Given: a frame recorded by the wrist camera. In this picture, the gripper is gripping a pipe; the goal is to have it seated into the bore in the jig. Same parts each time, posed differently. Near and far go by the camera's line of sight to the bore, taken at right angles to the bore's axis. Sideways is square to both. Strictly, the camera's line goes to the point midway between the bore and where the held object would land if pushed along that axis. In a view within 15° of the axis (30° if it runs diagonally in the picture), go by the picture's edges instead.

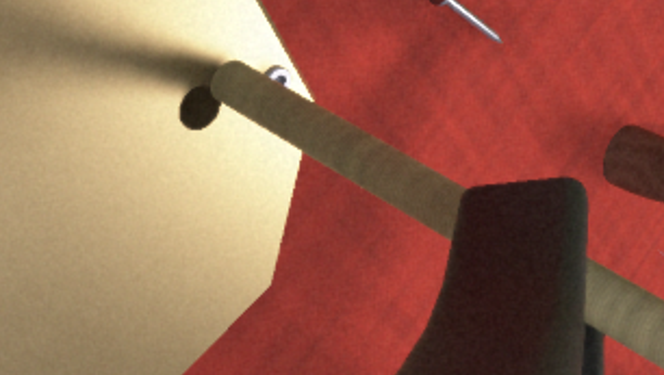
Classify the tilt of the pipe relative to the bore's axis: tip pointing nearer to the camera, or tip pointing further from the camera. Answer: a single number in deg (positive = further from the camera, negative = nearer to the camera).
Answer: -4
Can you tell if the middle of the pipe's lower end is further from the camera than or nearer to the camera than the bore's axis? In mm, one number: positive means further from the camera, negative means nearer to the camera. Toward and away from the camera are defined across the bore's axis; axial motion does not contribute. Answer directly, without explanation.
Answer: 2.0
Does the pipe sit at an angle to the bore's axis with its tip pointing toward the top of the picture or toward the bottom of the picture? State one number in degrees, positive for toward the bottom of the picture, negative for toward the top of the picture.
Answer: -3
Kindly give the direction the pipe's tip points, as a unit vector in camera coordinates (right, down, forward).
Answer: [-0.79, -0.36, 0.50]

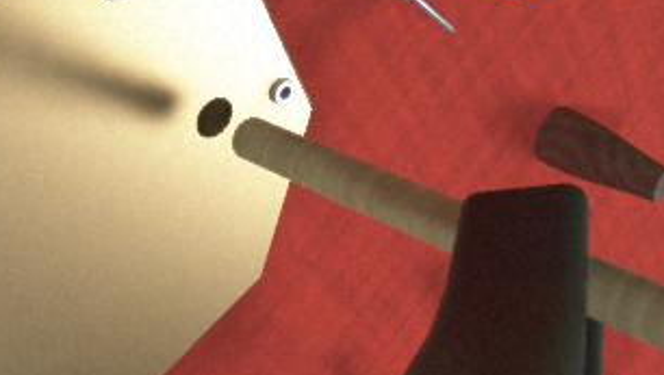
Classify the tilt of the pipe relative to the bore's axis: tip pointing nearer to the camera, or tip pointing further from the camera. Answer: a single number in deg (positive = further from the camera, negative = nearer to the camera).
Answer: 11
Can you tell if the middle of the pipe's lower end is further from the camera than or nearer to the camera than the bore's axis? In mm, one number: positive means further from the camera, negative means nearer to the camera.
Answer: 0.1
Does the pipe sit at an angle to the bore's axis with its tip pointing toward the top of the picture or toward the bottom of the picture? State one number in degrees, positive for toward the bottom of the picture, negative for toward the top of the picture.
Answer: 4
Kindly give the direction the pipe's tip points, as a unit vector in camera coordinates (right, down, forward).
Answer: [-0.77, -0.22, 0.60]

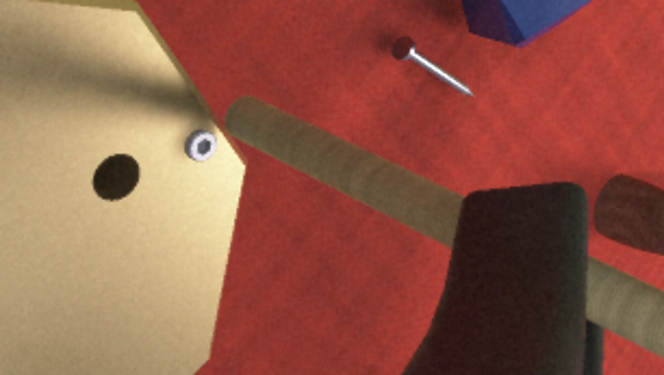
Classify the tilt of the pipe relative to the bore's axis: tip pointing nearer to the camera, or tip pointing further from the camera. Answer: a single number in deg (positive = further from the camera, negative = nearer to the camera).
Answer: -2
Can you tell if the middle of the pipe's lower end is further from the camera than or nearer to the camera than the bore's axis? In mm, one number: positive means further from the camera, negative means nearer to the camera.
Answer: 13.1
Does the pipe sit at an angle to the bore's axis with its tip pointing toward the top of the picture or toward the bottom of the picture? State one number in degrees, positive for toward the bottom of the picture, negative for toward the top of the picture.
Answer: -2
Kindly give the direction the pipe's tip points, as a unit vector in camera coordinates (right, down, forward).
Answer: [-0.78, -0.27, 0.57]

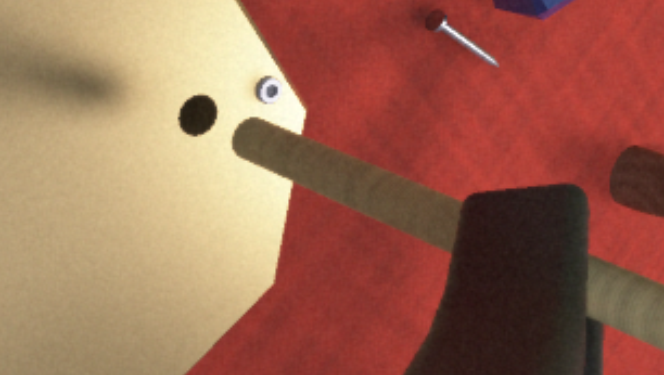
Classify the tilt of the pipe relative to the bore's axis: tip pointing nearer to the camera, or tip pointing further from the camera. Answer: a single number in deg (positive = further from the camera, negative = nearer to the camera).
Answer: 0
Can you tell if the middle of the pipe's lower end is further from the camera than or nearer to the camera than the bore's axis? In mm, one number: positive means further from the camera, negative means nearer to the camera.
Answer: 0.0
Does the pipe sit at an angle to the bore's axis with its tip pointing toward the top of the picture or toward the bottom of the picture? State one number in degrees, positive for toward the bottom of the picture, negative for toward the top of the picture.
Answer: 0
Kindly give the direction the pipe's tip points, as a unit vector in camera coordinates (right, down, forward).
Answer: [-0.77, -0.22, 0.60]

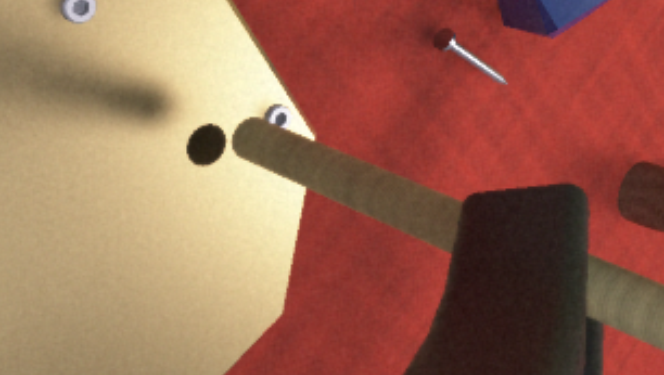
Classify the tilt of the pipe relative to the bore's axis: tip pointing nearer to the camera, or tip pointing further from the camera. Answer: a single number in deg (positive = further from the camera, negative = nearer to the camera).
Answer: 0
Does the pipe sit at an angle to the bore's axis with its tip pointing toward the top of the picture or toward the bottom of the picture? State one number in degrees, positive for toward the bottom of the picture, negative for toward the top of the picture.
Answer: 0
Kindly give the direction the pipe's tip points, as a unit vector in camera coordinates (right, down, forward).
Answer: [-0.77, -0.22, 0.60]

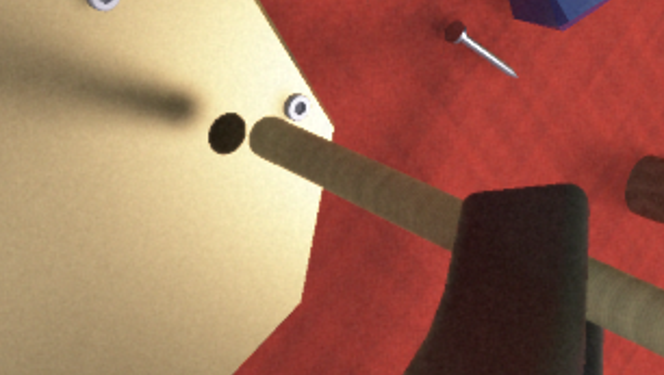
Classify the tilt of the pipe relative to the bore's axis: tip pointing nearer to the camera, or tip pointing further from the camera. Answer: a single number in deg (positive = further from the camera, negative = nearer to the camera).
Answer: 3
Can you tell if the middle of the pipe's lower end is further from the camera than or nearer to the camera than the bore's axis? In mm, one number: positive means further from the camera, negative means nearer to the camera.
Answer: 0.6
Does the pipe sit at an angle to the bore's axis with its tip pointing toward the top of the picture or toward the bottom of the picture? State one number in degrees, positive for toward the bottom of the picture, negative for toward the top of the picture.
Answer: -2
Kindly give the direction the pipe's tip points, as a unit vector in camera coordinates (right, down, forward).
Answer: [-0.74, -0.22, 0.64]

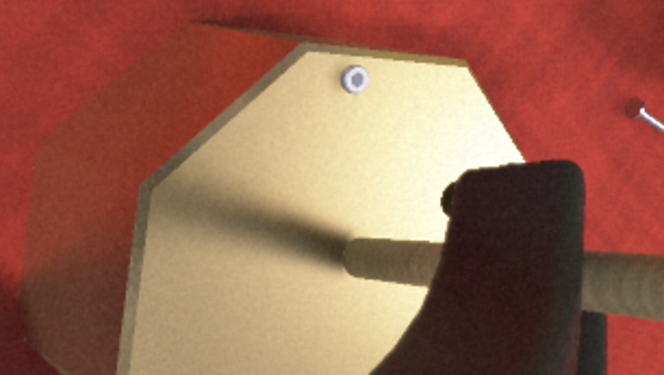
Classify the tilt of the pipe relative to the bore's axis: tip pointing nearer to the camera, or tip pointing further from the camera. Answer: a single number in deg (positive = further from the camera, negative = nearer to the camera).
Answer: 16
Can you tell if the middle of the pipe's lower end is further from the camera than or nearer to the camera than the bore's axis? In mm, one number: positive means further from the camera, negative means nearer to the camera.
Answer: -15.8
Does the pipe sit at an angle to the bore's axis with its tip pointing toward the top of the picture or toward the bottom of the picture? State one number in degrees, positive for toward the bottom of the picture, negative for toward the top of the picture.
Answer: 7
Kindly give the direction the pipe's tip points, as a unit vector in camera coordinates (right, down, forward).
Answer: [-0.54, 0.10, 0.84]

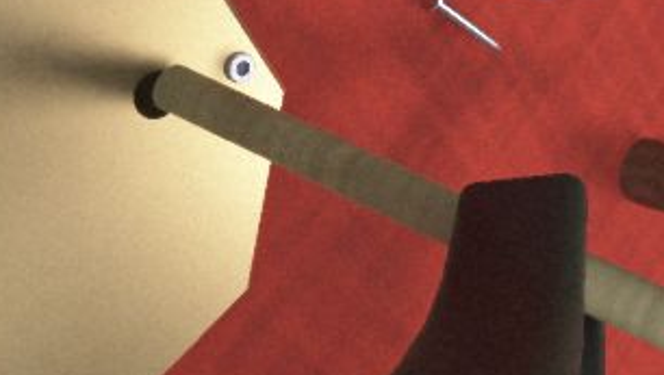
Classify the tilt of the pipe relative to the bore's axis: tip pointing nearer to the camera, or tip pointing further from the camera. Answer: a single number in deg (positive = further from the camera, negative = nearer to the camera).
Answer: -18
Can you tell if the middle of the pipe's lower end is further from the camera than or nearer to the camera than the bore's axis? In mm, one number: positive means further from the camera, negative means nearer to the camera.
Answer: 0.8
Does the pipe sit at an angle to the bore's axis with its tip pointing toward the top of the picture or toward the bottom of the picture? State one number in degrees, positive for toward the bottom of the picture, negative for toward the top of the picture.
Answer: -2
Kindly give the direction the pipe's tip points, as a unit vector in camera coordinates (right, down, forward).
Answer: [-0.88, -0.35, 0.33]
